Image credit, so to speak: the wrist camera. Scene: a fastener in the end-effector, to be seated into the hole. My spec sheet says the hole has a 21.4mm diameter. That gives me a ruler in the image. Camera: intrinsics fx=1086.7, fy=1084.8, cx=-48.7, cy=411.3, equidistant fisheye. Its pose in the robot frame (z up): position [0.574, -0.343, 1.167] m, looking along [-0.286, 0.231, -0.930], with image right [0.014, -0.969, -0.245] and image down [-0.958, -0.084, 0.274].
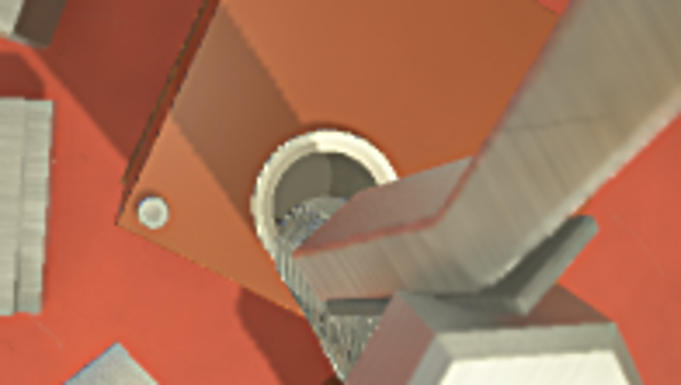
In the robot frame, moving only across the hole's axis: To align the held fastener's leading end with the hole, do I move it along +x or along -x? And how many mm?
+x, 7 mm

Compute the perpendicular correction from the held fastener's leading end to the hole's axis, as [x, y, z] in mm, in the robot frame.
[6.8, -1.3, 0.1]

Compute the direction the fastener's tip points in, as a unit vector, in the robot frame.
[0.08, 0.11, -0.99]

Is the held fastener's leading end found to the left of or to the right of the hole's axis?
left

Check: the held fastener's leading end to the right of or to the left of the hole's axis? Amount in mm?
left, 1 mm

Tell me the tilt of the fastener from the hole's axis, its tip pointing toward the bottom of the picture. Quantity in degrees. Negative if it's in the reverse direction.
-2.9

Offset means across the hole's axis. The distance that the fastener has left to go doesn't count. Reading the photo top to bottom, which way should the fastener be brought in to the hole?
Toward the top

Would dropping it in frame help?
No
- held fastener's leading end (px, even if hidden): [324, 247]
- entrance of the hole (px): [329, 208]
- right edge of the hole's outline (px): [384, 211]
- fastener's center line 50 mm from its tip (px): [390, 325]
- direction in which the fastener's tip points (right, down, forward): [0.14, -0.36, 0.92]

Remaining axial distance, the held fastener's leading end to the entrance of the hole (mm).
Unclear from nearly end-on: probably 0 to 19 mm. A side view would settle it.
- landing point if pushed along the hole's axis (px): [320, 243]
